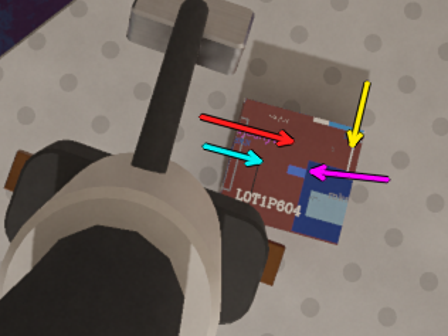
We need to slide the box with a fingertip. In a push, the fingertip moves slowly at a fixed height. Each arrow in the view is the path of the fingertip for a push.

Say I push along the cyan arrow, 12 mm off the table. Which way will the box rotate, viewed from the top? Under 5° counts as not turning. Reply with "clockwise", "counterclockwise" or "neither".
neither
